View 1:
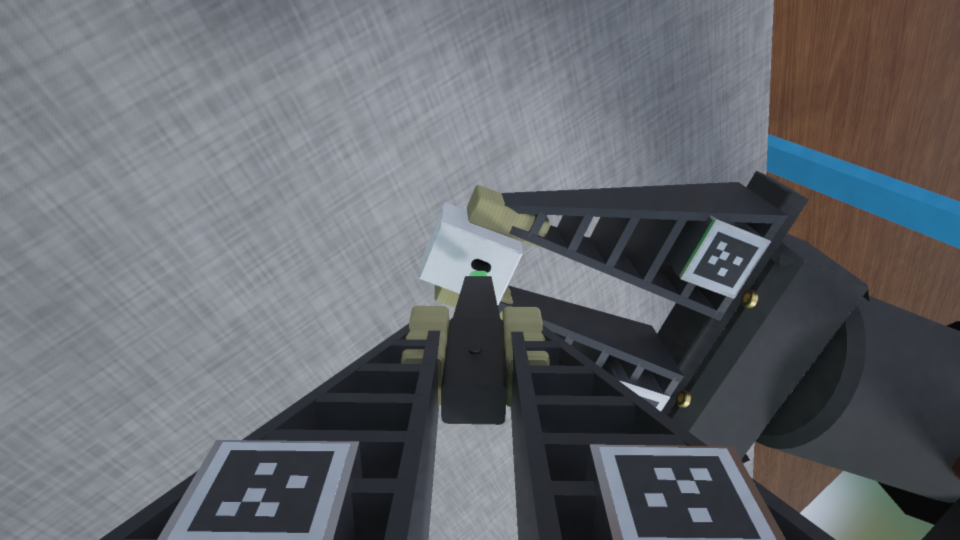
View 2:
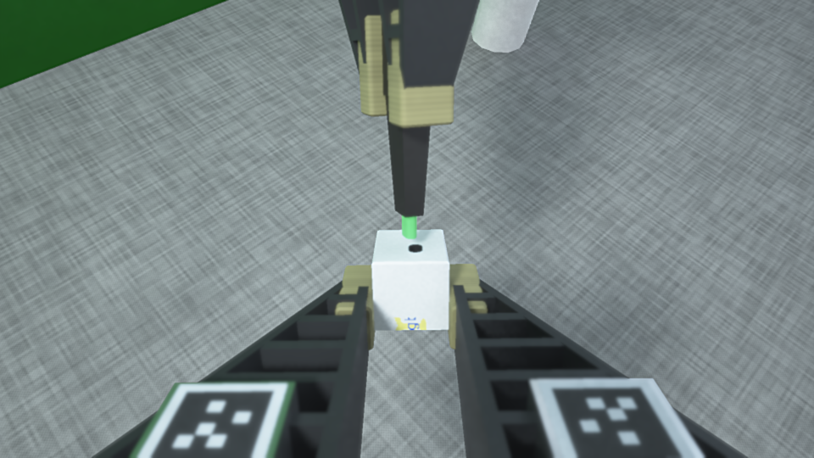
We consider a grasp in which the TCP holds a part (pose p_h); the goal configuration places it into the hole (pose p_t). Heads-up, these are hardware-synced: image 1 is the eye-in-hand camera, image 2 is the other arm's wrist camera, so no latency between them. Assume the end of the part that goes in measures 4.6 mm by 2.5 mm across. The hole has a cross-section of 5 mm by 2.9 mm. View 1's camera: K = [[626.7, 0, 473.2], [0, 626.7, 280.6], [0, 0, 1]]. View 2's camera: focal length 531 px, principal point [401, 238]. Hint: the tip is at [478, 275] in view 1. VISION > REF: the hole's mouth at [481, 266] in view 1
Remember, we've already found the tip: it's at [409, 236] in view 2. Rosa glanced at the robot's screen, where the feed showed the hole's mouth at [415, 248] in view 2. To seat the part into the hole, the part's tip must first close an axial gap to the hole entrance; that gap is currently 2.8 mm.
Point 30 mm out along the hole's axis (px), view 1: [481, 324]
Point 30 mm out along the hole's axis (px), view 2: [414, 110]
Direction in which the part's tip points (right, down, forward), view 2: [0.01, 0.95, 0.32]
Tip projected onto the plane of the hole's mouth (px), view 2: [409, 248]
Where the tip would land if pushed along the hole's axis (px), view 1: [478, 270]
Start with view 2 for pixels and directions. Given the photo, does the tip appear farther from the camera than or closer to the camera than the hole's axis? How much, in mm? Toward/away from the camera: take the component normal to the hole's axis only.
0.1 mm farther
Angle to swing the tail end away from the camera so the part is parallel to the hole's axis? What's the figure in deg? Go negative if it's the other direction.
-1
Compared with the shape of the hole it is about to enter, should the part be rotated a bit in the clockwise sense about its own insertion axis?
Yes
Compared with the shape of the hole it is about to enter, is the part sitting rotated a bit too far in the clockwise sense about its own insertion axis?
No
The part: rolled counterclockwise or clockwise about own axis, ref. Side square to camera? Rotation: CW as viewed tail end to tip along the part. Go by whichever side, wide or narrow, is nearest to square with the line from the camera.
Counterclockwise
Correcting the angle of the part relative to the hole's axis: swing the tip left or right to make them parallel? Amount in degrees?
0°
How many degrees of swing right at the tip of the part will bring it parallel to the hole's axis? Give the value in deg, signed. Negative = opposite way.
0
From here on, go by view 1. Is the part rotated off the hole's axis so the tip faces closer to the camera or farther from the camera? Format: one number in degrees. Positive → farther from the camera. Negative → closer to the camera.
1
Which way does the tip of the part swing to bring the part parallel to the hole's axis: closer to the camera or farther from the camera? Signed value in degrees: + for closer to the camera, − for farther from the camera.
1
